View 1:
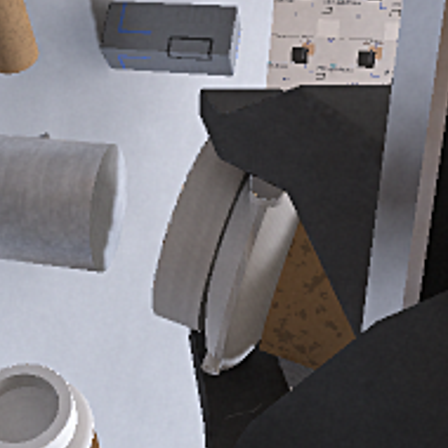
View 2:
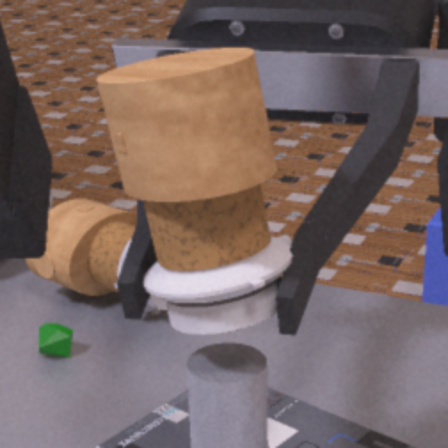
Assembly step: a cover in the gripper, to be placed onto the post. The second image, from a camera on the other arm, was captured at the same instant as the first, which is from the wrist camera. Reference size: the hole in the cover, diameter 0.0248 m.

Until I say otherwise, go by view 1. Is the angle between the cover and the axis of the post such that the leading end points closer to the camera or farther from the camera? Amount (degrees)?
0.5° closer
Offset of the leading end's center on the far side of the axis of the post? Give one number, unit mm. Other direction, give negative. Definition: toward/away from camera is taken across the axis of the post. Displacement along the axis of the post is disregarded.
-3.0
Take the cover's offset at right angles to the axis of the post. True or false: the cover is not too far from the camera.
True
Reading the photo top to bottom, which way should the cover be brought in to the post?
Toward the top
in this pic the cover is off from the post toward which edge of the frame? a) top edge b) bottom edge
b
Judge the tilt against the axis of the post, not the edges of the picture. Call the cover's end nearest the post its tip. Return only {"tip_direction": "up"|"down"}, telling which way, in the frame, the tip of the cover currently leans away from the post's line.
{"tip_direction": "up"}
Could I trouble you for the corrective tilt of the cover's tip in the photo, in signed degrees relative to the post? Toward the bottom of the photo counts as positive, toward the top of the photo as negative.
+12.2°
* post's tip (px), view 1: (109,208)
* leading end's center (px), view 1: (187,223)
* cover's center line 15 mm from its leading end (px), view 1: (271,252)
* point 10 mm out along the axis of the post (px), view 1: (163,214)
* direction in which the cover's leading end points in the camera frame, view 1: [-0.91, -0.32, 0.26]
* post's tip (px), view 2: (226,362)
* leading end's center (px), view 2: (228,310)
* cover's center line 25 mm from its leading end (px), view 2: (209,227)
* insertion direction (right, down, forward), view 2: [0.02, 0.89, 0.46]
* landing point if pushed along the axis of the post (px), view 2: (229,356)
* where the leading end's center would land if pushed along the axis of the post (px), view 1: (103,214)
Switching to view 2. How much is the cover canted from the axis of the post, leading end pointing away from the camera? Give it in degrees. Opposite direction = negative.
-7.0
